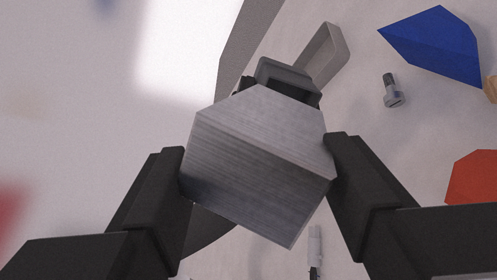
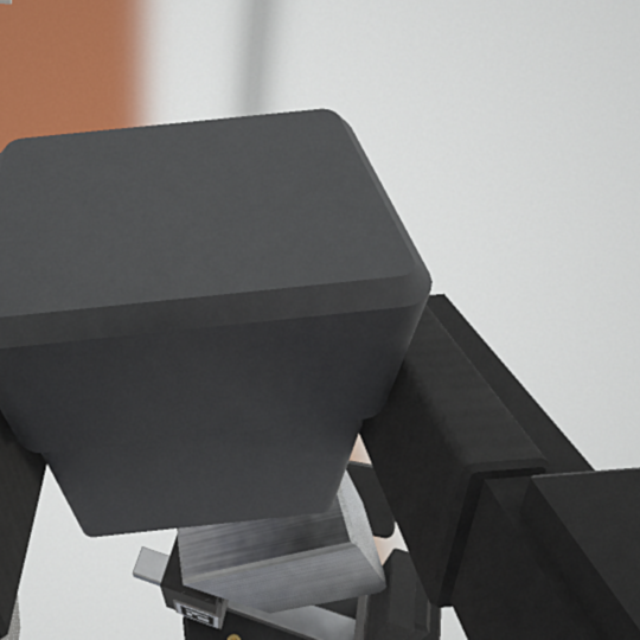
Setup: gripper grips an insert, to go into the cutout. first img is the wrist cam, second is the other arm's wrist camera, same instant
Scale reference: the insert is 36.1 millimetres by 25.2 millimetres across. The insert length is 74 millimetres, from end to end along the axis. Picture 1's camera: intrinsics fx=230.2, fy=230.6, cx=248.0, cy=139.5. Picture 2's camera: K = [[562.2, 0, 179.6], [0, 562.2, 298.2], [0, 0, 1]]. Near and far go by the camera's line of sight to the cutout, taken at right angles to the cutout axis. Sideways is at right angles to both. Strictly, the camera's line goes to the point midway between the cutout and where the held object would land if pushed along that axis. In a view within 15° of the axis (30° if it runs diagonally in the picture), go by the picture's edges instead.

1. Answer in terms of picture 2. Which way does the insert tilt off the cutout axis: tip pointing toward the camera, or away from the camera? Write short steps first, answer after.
Tip at (253, 500)
50 mm back along its center line: (301, 543)
If it were straight, that would be at (246, 573)
The difference has a component of 29.3 px away from the camera
At about 3.81 px/mm, that's 29.3 / 3.81 = 7.7 mm
Its back end leans asin(7.7 / 50) = 9° that way, so its tip points toward the camera
=> toward

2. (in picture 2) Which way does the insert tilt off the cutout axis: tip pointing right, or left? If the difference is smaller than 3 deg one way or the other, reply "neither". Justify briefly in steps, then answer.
Tip at (253, 500)
50 mm back along its center line: (301, 543)
If it were straight, that would be at (246, 573)
The difference has a component of 55.8 px right
At about 3.67 px/mm, that's 55.8 / 3.67 = 15.2 mm
Its back end leans asin(15.2 / 50) = 18° that way, so its tip points left
=> left

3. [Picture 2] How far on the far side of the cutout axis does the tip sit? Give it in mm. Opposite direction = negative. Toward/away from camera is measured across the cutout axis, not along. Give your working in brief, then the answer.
Picture 2: tip at (253, 500), cutout at (199, 441)
Picture 1: tip at (280, 118), cutout at (287, 104)
Let g be the gap along the axis, d the offset away from picture 2's camera, and s the offset to the right in picture 2
s ≈ 10.2 mm
In picture 2 it looks 12.6 mm out along the axis: 0.46 g - 0.88 d + 0.1 s = 12.6
In picture 1 it looks -6.8 mm across the axis (right is positive): 0.6 d - 0.8 s = -6.8
Solving: g = 29.5 mm, d = 2.3 mm
=> 2.3

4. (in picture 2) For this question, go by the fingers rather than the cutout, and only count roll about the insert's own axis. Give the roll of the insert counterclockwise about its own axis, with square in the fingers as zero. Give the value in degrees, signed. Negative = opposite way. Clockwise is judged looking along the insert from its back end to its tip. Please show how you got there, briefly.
Across its tip, its midline runs from (178, 518) to (333, 481)
Square in the fingers, that would run from (181, 482) to (335, 522)
So it's rolled about 26° clockwise
=> -26

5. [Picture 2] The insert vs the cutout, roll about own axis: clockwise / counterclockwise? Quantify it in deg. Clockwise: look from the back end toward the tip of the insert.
1 deg clockwise

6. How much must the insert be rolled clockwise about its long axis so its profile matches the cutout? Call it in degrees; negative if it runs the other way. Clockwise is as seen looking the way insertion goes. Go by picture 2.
-1

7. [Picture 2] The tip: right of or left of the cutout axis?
right

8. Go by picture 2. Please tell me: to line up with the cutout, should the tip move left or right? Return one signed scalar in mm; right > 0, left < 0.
-10.2
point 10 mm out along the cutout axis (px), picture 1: (290, 110)
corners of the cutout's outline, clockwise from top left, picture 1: (269, 77), (321, 94), (304, 127), (255, 113)
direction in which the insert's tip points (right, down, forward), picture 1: [0.25, -0.32, 0.92]
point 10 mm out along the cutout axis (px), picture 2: (200, 468)
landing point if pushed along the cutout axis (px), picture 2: (259, 431)
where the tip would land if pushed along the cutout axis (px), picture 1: (273, 98)

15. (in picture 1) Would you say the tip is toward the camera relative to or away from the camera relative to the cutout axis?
toward

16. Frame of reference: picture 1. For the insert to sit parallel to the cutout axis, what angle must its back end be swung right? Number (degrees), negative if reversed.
10

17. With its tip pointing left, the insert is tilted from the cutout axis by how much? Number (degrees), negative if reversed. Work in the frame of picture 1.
-10
